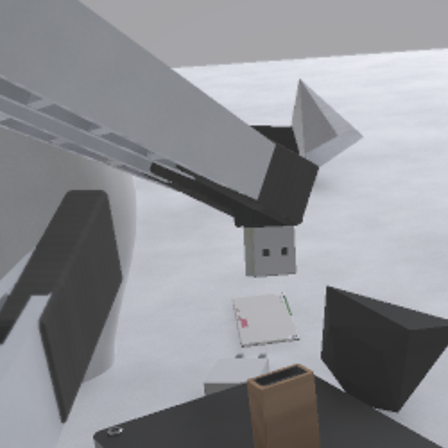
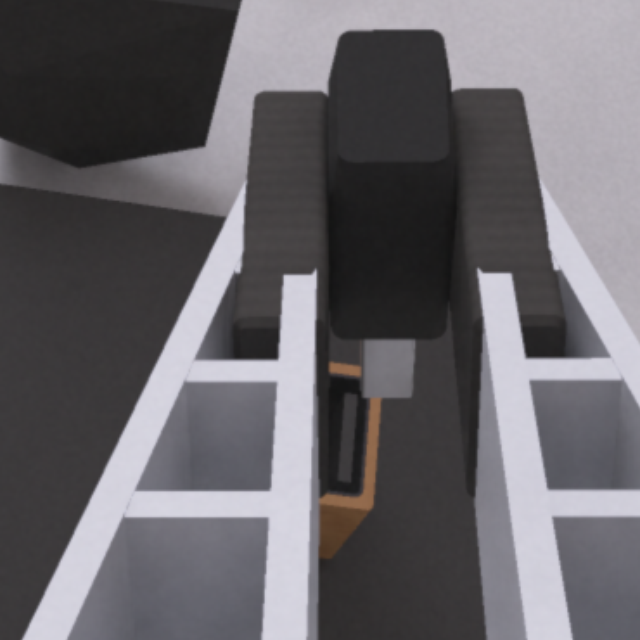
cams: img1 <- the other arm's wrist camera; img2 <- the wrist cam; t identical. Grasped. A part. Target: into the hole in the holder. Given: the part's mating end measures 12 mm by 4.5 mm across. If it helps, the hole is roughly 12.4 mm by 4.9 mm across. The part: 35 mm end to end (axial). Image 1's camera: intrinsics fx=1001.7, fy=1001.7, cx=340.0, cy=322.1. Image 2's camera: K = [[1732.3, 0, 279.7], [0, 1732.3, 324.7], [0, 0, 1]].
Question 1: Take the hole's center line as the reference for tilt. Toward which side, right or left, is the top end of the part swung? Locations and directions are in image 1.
right

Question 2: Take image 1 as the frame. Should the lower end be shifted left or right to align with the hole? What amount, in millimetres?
Left, 0.4 mm

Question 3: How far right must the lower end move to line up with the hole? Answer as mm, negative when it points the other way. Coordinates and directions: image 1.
-0.4

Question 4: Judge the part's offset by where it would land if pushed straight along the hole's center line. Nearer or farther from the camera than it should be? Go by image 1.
farther

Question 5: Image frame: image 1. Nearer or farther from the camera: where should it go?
nearer

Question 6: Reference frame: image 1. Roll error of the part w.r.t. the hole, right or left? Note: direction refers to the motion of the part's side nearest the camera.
Right

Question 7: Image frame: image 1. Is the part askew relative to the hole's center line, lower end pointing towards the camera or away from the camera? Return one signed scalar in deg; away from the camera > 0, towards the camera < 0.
-15
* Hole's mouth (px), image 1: x=280, y=376
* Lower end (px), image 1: x=271, y=275
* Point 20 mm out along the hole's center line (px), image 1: x=272, y=301
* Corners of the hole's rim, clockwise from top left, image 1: x=253, y=380, x=296, y=366, x=306, y=372, x=263, y=386
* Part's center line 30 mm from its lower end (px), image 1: x=264, y=150
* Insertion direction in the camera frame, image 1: [0.07, 0.93, 0.36]
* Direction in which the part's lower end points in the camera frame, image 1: [0.04, 0.99, 0.10]
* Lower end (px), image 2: x=385, y=340
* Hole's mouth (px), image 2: x=340, y=434
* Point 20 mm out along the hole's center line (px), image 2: x=379, y=372
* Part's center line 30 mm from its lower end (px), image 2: x=391, y=138
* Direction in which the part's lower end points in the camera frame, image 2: [0.04, 0.51, 0.86]
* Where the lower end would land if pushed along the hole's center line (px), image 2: x=333, y=425
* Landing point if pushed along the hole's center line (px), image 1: x=281, y=374
